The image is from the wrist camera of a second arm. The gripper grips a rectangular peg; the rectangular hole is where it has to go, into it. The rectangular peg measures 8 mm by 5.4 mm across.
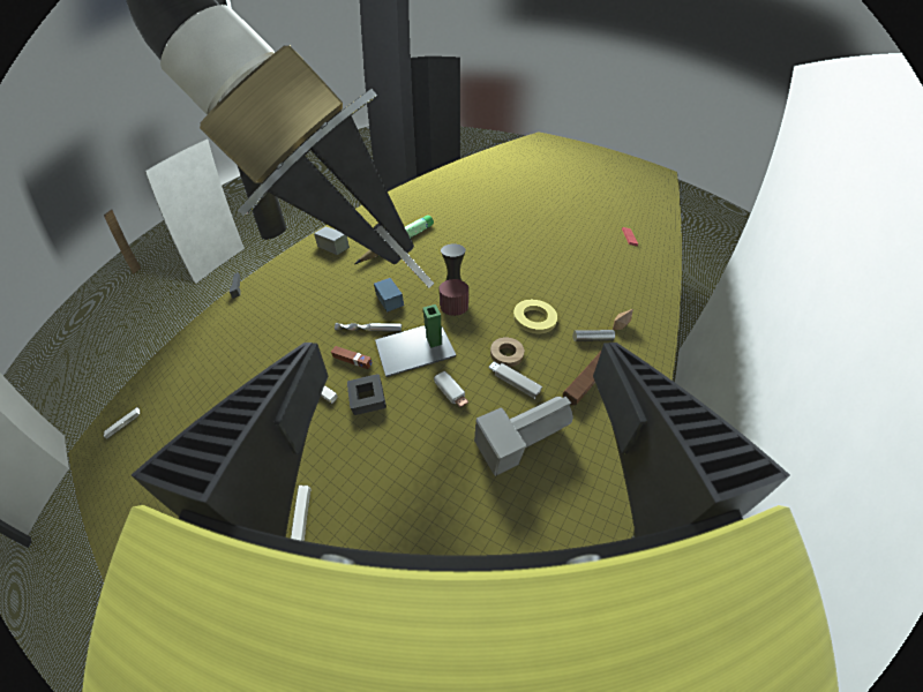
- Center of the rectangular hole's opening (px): (431, 311)
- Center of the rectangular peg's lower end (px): (429, 284)
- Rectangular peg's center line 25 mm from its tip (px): (409, 262)
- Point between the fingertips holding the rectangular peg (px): (402, 254)
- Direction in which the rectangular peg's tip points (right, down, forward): [0.53, 0.54, 0.66]
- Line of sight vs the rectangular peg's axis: 61°
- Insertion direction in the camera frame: [0.00, 0.67, 0.75]
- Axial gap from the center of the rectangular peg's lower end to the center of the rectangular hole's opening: 27.5 mm
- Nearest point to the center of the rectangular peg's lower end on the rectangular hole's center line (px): (429, 284)
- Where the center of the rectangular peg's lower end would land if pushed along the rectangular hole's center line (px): (432, 311)
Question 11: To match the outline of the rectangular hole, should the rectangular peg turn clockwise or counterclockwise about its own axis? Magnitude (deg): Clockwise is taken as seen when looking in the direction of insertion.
Hard to tell from this view: probably between 17° clockwise and 25° counterclockwise. A closer look or another angle would help.
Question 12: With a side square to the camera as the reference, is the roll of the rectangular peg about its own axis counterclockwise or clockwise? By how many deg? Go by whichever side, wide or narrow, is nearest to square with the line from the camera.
Unclear from this view: probably between 25° clockwise and 17° counterclockwise. A closer look or another angle would help.
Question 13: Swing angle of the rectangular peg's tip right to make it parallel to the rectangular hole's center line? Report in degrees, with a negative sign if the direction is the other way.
-32
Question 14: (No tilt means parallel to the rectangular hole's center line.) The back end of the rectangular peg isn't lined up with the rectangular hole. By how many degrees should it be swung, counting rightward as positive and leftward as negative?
+32°
